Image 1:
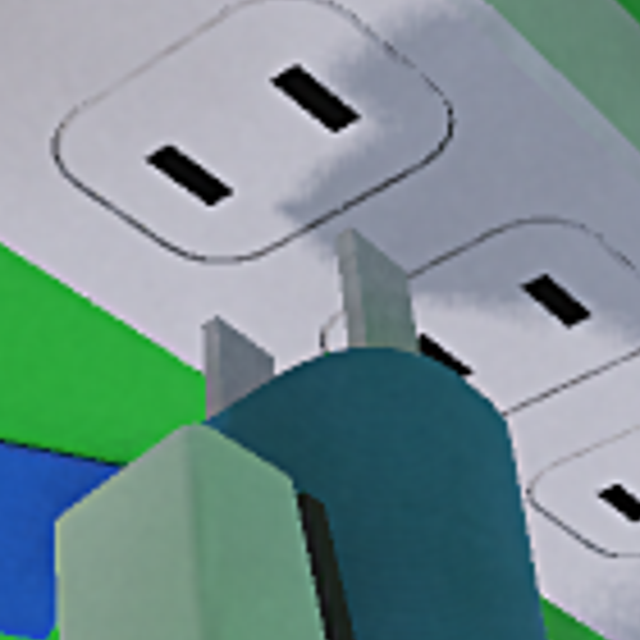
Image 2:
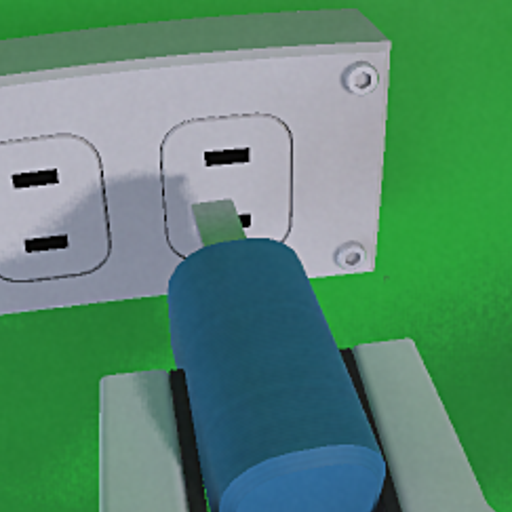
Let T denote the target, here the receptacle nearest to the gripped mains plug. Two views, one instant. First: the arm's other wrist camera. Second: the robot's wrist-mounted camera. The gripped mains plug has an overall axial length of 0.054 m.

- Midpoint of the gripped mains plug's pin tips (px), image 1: x=303, y=295

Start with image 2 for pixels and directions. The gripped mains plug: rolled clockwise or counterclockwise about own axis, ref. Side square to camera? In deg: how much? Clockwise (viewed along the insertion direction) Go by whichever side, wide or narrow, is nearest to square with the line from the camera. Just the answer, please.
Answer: Clockwise, 13.1°
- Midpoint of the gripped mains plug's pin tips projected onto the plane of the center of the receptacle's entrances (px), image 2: x=200, y=197

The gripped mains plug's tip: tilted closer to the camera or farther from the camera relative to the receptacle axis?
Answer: Closer

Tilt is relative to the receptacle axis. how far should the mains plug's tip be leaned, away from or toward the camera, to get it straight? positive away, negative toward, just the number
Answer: +7.0°
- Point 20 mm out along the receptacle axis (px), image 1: x=252, y=348
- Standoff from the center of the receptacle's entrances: 0.0128 m

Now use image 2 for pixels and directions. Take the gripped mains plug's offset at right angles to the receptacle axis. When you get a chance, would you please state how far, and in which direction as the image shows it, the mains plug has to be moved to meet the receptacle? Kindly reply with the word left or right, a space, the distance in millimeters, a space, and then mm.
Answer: right 4.8 mm

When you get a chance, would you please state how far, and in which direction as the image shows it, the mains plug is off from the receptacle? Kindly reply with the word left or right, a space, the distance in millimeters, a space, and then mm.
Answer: left 4.8 mm
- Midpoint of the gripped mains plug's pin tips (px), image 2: x=211, y=236

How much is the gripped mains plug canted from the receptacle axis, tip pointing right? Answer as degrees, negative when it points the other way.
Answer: -1.3
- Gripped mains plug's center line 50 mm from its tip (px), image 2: x=296, y=500
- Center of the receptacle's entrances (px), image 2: x=228, y=190
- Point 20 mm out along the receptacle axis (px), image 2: x=250, y=254
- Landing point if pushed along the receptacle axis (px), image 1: x=300, y=166
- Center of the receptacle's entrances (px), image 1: x=251, y=138
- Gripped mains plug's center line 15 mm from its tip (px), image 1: x=318, y=453
